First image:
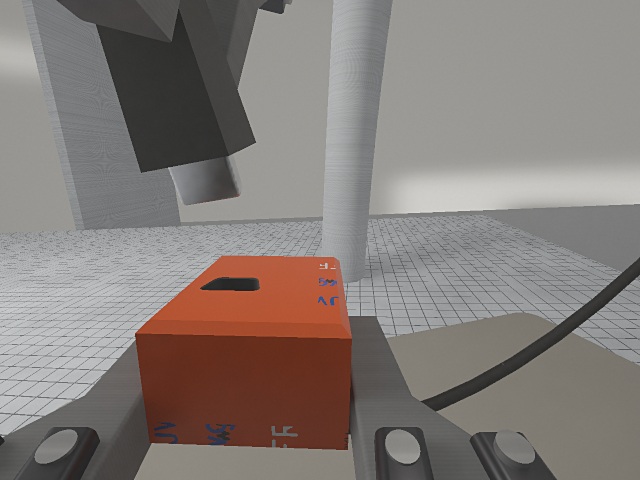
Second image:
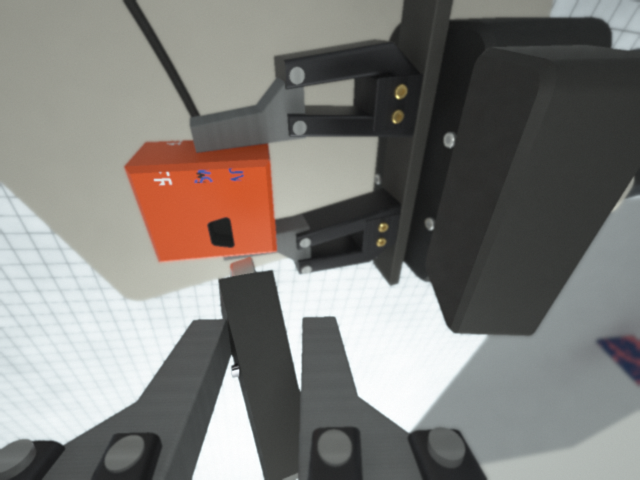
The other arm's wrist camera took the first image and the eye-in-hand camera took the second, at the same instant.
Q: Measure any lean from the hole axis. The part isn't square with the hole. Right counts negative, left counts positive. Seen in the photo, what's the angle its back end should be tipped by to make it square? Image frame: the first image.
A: -14.1°
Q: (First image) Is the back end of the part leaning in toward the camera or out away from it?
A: toward
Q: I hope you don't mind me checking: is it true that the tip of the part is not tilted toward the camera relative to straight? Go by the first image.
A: Yes
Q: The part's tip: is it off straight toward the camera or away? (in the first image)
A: Away, by 6.9°.
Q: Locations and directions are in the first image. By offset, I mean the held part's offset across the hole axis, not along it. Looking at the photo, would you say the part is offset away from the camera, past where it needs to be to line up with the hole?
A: No
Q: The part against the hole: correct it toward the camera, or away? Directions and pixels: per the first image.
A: away
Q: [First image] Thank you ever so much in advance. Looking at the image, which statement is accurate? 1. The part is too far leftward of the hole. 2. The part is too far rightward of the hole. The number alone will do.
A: 1
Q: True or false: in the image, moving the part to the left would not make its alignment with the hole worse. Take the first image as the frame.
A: False
